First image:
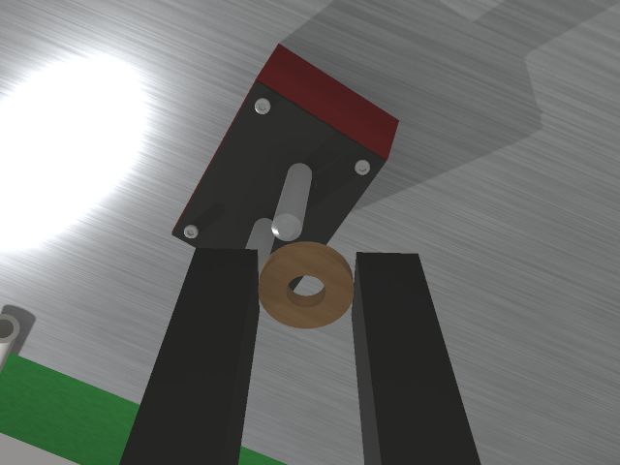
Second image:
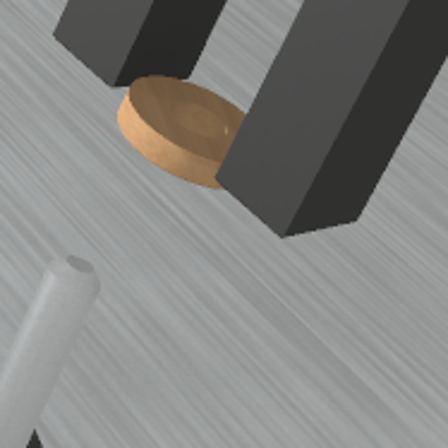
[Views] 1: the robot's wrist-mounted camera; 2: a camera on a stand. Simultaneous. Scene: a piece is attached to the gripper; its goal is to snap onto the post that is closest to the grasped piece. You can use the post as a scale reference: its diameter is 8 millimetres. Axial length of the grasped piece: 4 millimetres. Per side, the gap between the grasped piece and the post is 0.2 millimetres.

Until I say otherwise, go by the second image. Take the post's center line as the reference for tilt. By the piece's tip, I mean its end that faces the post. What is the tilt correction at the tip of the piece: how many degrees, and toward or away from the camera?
5° toward the camera
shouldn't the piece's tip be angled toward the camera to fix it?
yes
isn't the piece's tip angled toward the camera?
no
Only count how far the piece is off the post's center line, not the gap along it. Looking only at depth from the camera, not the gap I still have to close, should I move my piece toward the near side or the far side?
Toward the far side.
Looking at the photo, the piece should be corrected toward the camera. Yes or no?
No
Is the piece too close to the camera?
Yes.
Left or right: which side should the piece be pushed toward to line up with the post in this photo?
left
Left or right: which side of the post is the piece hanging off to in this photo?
right
